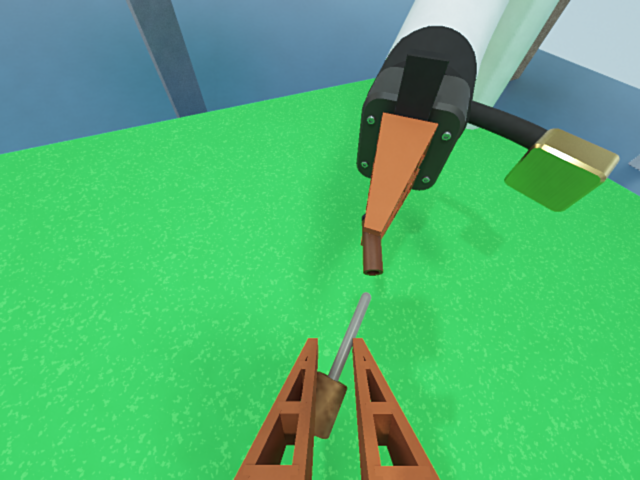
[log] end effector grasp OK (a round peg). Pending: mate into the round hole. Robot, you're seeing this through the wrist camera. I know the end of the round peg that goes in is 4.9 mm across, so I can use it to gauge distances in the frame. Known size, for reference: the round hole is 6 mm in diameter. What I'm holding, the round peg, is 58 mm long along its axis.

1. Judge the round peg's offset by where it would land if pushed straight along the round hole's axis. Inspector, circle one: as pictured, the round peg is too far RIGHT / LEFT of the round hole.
Left
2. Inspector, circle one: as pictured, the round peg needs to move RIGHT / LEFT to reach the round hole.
Right
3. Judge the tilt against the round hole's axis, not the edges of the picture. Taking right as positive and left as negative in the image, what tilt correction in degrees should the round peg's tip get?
-23.1°
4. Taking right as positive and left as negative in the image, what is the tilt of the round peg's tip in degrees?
23.1°
